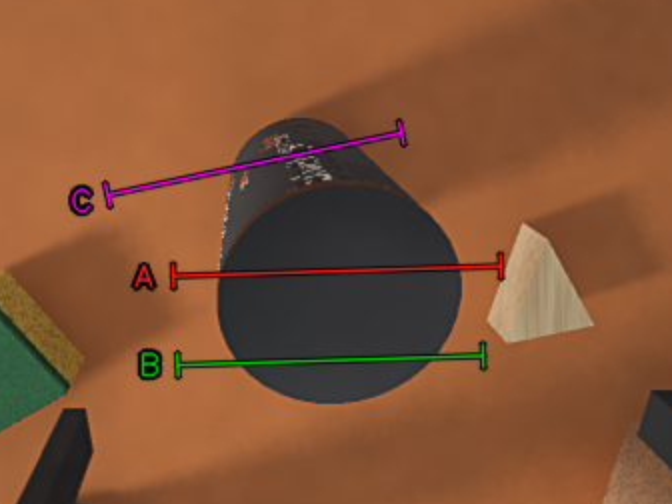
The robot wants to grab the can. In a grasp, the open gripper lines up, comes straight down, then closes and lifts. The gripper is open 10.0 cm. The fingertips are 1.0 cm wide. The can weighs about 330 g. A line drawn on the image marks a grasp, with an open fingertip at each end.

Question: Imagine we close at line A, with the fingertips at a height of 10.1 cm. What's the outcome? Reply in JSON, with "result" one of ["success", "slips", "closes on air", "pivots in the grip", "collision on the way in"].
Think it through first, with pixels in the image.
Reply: Open fingertips: [173, 276] and [500, 266]
Way in: clear.
The fingers overlap it by 2.1 cm from their tips.
Width at the pads: 6.6 cm
Once gripped, the pads press on it head-on.
Weight: about 330 g
Center of mass: [312, 229], 0.1 cm horizontally from the middle of where it's gripped
The pads can hold that.
Answer: {"result": "success"}
